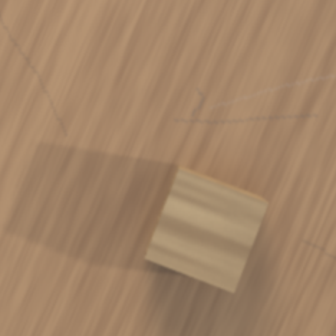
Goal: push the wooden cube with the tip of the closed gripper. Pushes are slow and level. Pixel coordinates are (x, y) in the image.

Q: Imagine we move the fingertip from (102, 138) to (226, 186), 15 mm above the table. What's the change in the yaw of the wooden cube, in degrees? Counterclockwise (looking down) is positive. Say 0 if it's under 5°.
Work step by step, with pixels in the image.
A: In the image, it goes mostly right.
The center of mass is at (205, 226).
The push's line passes above the center of mass.
Pushing right, above the center of mass, turns it clockwise.
Answer: -41
